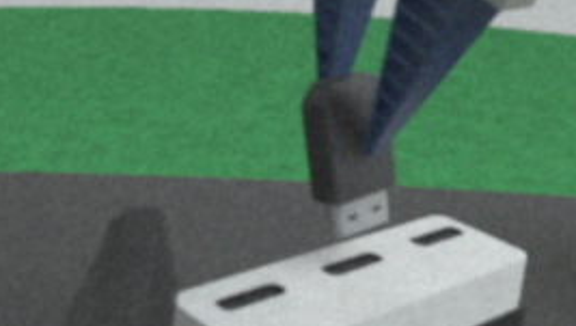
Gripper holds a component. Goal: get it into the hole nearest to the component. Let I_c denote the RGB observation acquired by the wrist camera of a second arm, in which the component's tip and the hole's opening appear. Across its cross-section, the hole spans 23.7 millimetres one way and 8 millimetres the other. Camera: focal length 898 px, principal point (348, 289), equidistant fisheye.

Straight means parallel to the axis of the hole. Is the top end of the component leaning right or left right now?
Left
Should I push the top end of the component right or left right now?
Right
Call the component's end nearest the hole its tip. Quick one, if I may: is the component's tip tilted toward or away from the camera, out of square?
Toward
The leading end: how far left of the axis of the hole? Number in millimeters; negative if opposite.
-1
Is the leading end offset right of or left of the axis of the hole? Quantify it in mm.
right, 1 mm
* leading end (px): (358, 227)
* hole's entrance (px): (352, 263)
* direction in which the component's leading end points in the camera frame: [0.10, 0.91, 0.39]
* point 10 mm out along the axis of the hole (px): (354, 235)
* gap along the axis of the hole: 13 mm
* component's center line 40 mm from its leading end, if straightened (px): (368, 107)
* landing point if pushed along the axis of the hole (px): (355, 262)
